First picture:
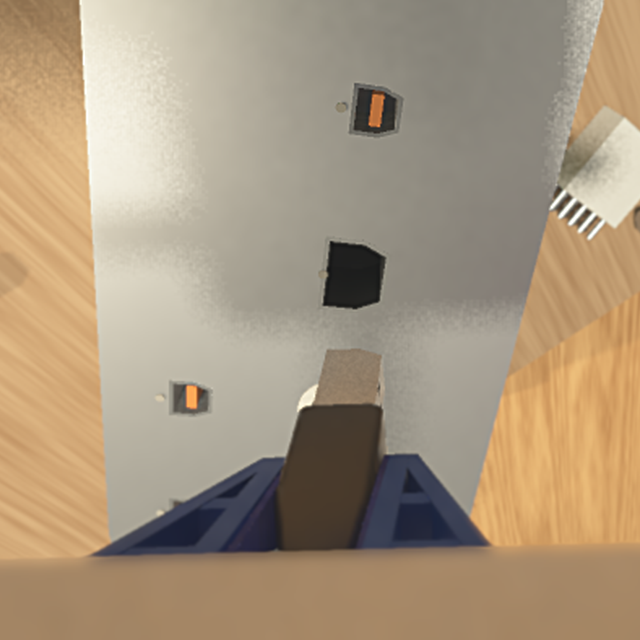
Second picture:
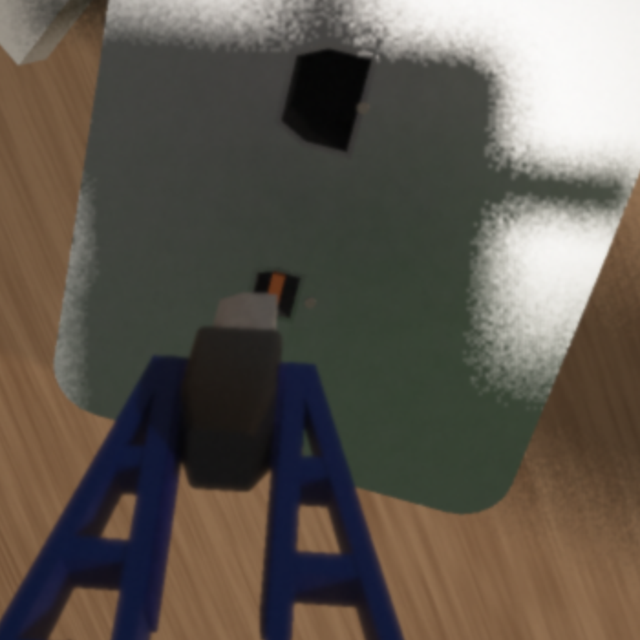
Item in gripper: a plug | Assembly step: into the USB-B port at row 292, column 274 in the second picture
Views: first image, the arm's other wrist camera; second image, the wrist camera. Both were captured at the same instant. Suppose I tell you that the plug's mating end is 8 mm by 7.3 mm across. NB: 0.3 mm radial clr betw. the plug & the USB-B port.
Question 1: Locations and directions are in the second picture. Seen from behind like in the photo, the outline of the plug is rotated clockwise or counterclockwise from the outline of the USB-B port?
counterclockwise

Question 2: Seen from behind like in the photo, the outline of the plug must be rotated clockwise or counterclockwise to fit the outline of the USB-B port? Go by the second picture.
clockwise

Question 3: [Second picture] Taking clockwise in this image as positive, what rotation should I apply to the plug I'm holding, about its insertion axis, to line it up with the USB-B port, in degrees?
+12°

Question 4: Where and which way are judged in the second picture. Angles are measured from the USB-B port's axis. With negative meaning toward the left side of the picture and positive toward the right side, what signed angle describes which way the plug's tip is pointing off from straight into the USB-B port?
-4°

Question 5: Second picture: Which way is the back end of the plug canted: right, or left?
It's canted right.

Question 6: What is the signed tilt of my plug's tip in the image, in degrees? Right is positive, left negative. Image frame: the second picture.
-4°

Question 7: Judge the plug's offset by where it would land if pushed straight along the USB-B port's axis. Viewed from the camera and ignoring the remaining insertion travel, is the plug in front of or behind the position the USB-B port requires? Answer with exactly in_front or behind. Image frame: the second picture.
in_front

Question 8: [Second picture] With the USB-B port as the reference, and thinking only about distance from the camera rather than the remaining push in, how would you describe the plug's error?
Closer to the camera than the target

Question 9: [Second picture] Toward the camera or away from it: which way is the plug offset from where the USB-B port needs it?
Toward
